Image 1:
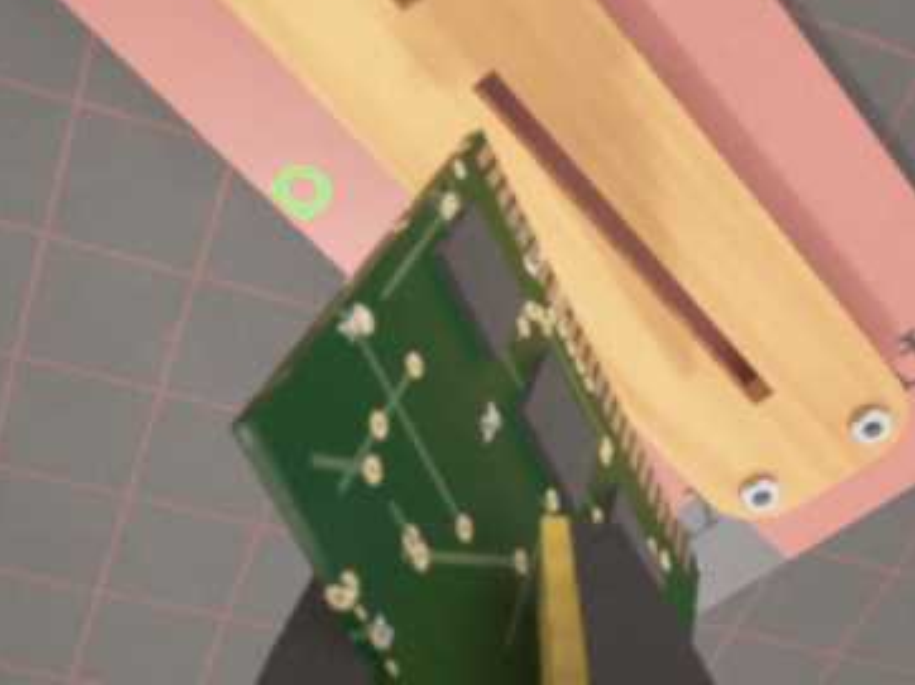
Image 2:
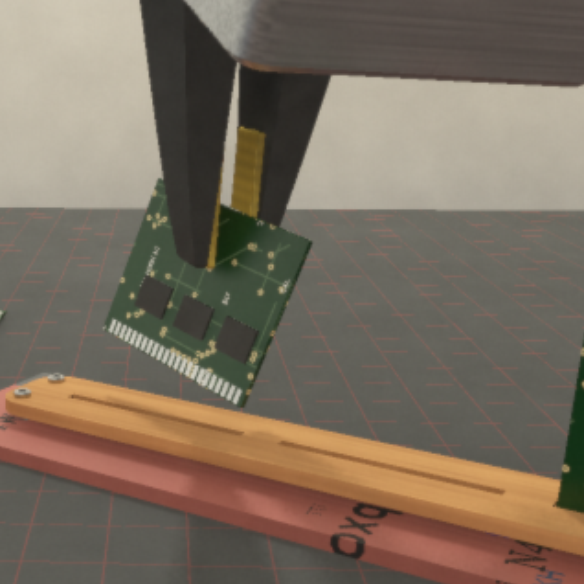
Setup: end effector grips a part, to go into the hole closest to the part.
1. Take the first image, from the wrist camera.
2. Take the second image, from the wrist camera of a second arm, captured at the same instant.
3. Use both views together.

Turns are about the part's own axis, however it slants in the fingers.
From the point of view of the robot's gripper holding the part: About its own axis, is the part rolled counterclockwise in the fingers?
yes

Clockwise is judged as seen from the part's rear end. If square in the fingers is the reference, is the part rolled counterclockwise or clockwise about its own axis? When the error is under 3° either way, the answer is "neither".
counterclockwise

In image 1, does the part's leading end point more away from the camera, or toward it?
away
